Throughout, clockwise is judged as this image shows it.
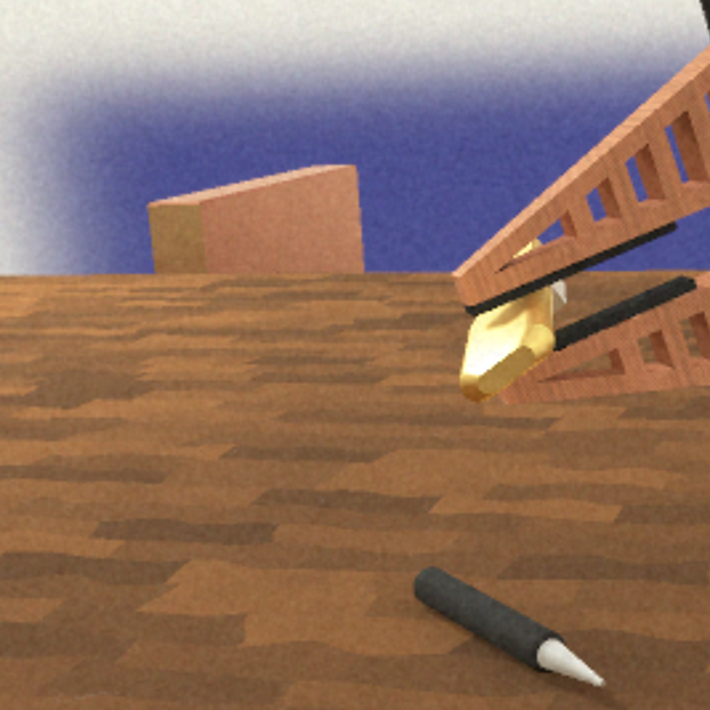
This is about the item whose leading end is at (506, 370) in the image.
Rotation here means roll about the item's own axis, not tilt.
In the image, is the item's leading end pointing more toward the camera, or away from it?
toward

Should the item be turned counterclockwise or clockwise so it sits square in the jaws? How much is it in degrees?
17 deg clockwise
